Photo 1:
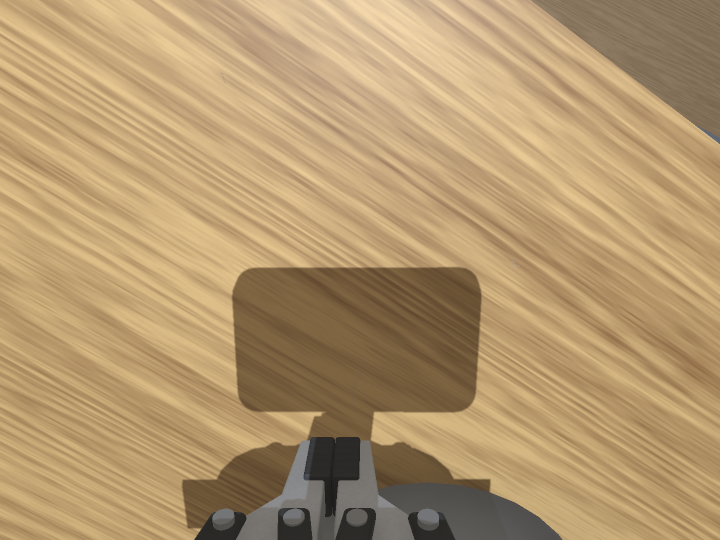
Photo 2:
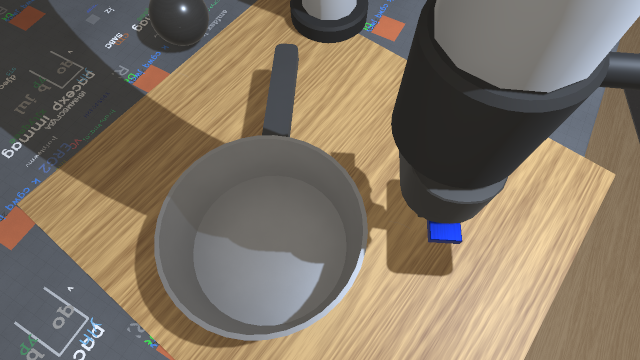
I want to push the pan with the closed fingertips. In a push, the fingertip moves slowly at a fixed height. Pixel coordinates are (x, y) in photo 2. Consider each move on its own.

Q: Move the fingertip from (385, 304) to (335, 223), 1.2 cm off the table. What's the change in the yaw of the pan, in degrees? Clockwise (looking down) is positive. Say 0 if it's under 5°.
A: -24

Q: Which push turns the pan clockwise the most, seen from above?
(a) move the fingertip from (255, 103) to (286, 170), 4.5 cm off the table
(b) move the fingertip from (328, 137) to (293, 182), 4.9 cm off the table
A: (a)
